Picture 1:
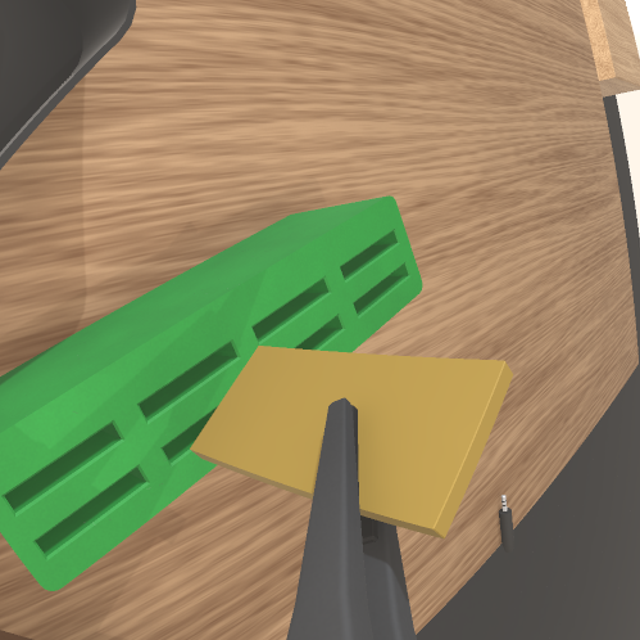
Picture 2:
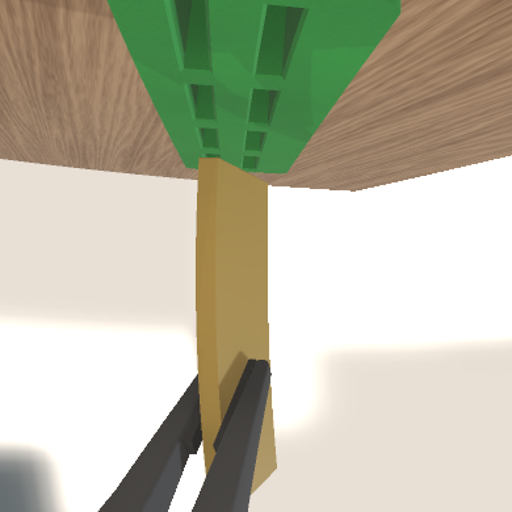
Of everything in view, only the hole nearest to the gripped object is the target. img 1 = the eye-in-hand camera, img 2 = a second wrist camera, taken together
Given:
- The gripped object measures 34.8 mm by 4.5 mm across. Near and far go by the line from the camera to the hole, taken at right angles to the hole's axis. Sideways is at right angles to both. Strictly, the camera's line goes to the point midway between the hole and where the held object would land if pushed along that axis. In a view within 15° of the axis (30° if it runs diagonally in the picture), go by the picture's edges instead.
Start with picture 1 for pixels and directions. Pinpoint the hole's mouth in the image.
(191, 380)
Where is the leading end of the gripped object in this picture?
(230, 400)
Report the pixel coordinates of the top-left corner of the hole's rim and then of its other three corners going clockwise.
(139, 405), (232, 341), (239, 357), (148, 421)
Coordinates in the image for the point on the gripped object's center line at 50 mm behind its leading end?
(367, 429)
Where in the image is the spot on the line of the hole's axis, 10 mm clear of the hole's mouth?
(210, 383)
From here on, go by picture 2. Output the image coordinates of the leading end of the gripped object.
(237, 171)
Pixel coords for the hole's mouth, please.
(261, 109)
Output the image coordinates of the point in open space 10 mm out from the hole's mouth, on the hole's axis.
(259, 150)
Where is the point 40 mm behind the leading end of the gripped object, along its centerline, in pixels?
(237, 342)
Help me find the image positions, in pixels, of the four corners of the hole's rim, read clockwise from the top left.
(253, 89), (277, 91), (267, 125), (248, 124)
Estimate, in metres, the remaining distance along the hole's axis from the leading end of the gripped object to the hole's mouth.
0.0152 m
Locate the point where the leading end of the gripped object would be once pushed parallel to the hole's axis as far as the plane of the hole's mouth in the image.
(240, 108)
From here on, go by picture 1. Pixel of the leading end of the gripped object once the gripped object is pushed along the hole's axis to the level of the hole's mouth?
(199, 394)
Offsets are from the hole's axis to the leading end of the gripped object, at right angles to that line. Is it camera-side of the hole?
No.
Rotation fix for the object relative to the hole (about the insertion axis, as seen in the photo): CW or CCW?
CW
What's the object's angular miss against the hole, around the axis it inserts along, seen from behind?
21 degrees counterclockwise
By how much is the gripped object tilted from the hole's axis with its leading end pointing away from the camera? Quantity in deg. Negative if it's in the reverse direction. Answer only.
+1
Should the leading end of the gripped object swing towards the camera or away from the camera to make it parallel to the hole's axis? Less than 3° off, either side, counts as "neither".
neither
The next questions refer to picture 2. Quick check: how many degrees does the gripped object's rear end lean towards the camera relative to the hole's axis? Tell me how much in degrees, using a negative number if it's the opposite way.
+2
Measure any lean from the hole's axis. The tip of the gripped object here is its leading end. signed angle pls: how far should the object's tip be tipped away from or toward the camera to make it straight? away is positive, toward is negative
-2°
